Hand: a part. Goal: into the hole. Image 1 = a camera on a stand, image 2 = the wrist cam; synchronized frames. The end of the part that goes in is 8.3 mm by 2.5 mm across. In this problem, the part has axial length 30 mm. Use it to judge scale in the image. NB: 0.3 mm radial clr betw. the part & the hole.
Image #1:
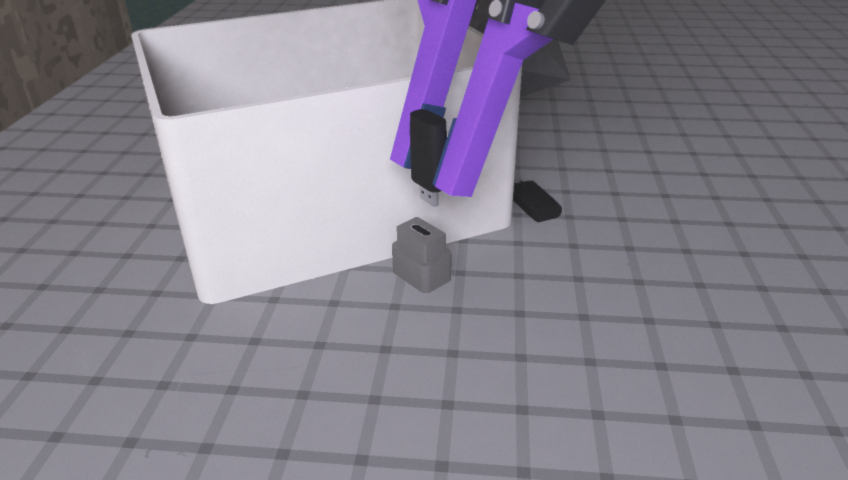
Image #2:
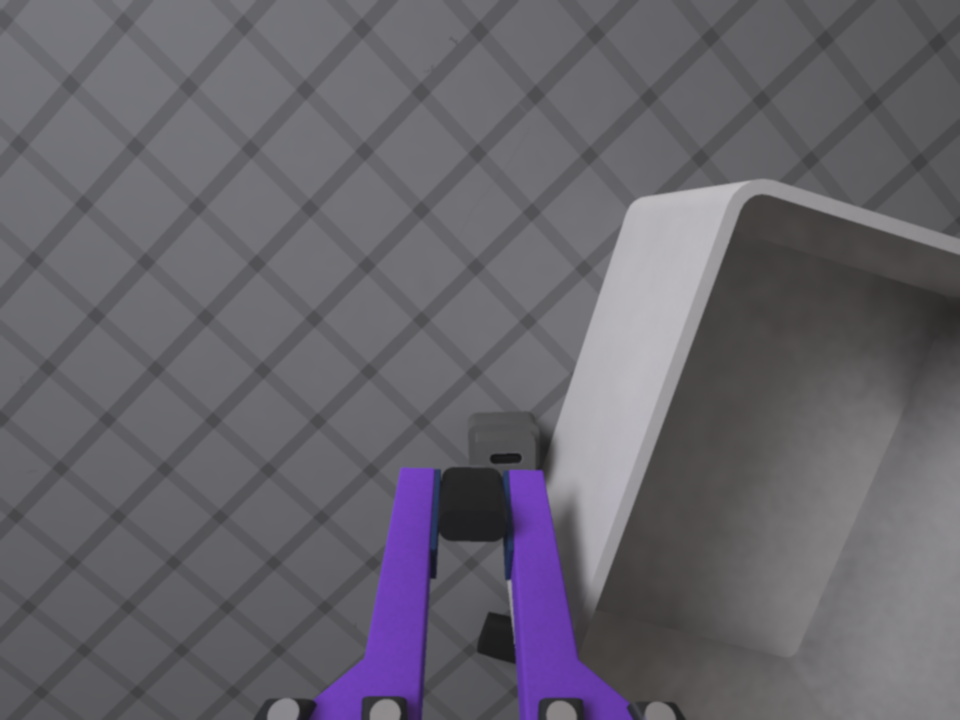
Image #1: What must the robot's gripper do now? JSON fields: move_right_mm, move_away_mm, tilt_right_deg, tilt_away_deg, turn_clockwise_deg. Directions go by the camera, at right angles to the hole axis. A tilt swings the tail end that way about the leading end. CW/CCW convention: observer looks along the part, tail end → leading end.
{"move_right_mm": -3.0, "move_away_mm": 9.8, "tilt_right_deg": 0, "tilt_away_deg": 1, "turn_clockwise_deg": -3}
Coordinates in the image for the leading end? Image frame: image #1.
x=429, y=201
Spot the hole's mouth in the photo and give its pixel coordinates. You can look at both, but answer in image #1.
x=421, y=230
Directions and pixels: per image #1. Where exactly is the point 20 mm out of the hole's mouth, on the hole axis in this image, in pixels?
x=420, y=181
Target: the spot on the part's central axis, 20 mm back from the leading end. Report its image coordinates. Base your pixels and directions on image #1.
x=428, y=147
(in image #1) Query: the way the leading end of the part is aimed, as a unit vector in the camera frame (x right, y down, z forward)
[0.02, 0.83, 0.56]
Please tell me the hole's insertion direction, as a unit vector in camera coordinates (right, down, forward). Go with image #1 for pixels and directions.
[0.01, 0.84, 0.55]
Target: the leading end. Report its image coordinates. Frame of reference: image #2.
x=471, y=469
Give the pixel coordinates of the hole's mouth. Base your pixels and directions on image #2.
x=505, y=458
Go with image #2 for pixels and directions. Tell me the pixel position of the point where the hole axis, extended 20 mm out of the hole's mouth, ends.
x=511, y=488
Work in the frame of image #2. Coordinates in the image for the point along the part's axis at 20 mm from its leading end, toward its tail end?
x=472, y=503
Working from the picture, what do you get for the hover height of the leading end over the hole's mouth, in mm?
17.5 mm
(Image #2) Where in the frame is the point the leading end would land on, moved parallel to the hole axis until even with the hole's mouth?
x=470, y=445
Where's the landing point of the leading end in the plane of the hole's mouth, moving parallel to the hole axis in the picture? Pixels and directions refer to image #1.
x=429, y=245
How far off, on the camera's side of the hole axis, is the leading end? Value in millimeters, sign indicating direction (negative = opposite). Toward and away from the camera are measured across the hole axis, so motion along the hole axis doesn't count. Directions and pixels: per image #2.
+4.8
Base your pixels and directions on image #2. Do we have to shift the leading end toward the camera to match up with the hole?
No
